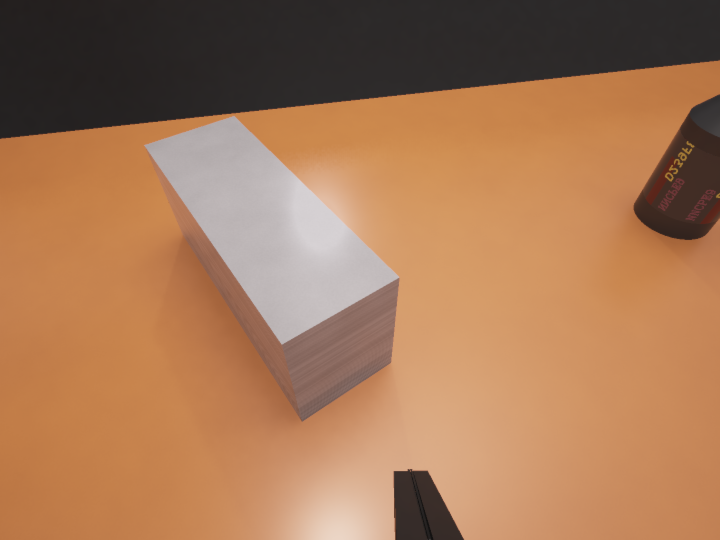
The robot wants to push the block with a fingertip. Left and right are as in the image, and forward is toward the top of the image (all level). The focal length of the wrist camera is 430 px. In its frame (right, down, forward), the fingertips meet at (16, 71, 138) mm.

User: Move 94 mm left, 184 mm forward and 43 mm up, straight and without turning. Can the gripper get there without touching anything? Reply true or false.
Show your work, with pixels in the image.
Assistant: Path of the gripper's tip: (410, 491) to (212, 91)
Height above the table: 60 mm to 103 mm
After 66 mm, a finger hits the block at (314, 326).
Answer: false

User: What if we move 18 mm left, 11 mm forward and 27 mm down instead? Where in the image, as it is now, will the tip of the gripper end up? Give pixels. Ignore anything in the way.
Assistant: (355, 480)

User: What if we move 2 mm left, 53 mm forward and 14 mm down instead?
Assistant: (393, 366)
